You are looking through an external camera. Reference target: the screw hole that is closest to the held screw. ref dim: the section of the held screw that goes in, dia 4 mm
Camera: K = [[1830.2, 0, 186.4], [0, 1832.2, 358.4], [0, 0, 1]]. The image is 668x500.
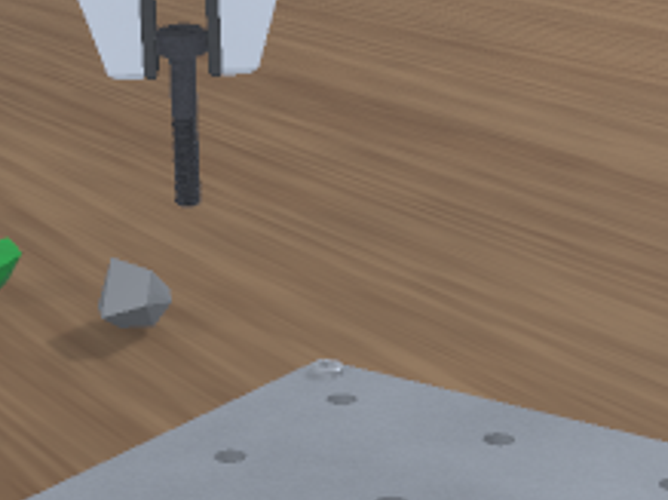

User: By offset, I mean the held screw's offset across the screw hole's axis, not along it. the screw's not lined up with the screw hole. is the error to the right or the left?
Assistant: to the left
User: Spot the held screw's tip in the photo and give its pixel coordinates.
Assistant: (188,202)
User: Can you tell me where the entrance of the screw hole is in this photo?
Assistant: (229,456)
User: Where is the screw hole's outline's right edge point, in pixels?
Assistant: (246,456)
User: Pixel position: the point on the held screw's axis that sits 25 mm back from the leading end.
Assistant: (181,42)
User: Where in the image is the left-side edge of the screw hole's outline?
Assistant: (213,456)
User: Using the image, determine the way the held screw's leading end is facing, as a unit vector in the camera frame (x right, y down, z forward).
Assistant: [0.04, 0.90, 0.44]
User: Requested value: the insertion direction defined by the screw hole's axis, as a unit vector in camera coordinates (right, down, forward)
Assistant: [0.03, 0.94, 0.34]
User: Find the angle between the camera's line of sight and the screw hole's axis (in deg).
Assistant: 67.0°
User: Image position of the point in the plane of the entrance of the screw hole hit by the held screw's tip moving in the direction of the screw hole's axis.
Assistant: (195,453)
